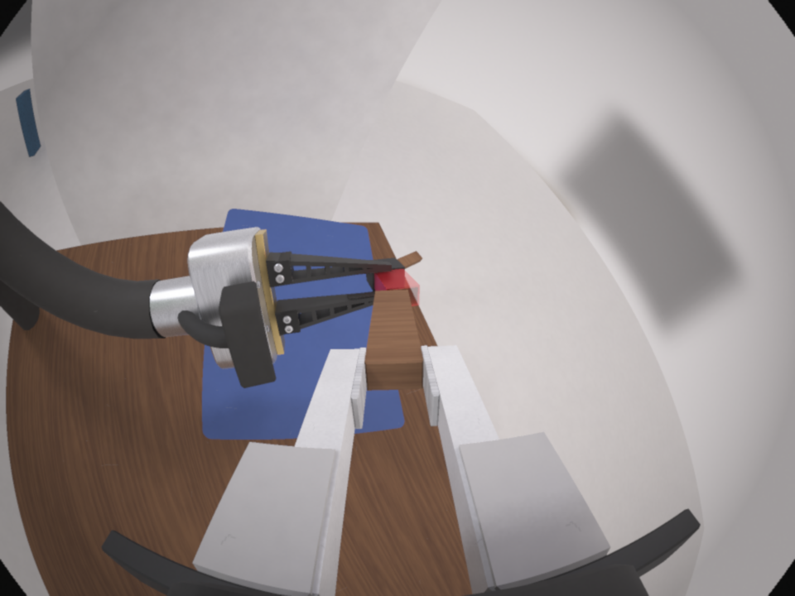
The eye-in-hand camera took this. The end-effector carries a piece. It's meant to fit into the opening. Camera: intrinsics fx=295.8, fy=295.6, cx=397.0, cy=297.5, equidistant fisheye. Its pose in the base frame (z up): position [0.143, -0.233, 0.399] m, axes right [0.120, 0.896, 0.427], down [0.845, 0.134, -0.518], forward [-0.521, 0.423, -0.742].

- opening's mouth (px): x=403, y=297
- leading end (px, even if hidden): x=391, y=299
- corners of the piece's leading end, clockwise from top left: x=376, y=291, x=406, y=290, x=407, y=306, x=377, y=307
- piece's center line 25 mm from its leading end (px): x=392, y=312
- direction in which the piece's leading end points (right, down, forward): [-0.03, -0.29, 0.96]
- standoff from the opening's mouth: 9.9 mm
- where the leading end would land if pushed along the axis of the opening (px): x=387, y=293
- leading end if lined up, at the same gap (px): x=408, y=303
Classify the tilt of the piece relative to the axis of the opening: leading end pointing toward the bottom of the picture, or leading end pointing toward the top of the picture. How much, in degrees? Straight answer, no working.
down, 7°
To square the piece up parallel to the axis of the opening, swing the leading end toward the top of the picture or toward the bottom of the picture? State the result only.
up
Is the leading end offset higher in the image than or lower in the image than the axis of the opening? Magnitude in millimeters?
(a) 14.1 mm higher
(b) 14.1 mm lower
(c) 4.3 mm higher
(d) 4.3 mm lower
c
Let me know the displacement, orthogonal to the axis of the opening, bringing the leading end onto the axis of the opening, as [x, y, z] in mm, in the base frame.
[1.0, 11.9, -0.3]
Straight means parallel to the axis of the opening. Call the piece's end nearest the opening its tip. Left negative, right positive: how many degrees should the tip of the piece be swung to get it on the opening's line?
-15°
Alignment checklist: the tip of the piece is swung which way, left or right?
right
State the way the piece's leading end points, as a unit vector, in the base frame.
[-0.75, 0.34, -0.57]
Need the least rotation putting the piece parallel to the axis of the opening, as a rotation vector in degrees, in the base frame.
[-9, 2, 14]
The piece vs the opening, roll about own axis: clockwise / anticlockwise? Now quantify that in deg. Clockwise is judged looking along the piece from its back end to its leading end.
0°
